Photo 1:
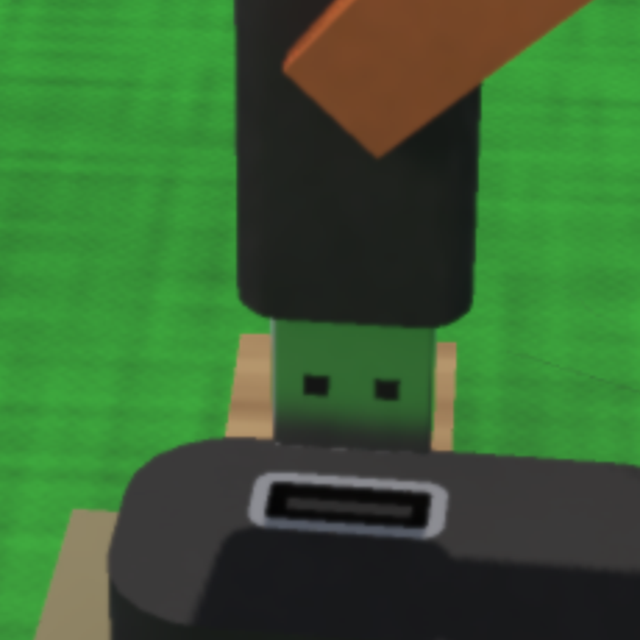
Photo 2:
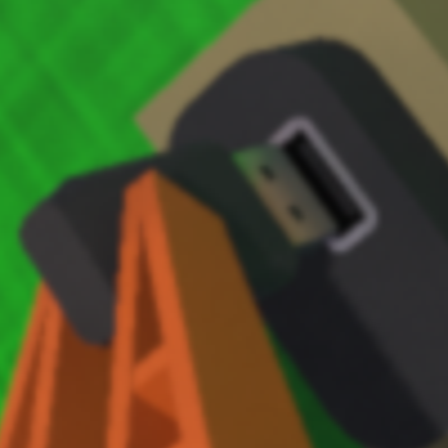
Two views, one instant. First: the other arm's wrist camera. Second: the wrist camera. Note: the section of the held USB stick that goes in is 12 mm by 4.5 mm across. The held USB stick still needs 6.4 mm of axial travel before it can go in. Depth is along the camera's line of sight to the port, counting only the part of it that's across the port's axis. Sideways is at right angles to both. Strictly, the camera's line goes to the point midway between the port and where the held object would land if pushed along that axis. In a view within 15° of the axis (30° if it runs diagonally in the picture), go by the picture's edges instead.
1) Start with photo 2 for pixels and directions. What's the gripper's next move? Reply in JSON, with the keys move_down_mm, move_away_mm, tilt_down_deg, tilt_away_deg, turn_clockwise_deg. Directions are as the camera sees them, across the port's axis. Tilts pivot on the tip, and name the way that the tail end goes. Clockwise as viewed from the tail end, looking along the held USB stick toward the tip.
{"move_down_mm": -0.2, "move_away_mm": 0.1, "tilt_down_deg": 0, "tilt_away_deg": 0, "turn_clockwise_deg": 0}
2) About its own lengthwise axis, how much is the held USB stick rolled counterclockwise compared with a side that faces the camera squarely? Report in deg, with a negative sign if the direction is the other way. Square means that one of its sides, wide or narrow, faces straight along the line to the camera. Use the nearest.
17.9
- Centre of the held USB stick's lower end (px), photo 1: (353, 435)
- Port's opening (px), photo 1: (348, 505)
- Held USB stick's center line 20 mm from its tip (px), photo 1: (356, 203)
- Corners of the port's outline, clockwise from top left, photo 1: (270, 480), (432, 492), (427, 530), (262, 518)
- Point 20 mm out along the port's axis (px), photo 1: (353, 280)
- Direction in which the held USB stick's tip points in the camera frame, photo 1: [-0.01, 0.81, 0.58]
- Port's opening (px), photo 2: (319, 184)
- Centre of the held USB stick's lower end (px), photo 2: (293, 195)
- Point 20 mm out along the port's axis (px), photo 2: (229, 216)
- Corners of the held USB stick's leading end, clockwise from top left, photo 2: (249, 163), (275, 140), (339, 229), (312, 252)
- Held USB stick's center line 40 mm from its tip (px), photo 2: (82, 268)
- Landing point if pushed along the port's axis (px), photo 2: (321, 185)
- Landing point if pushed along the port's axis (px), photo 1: (351, 505)
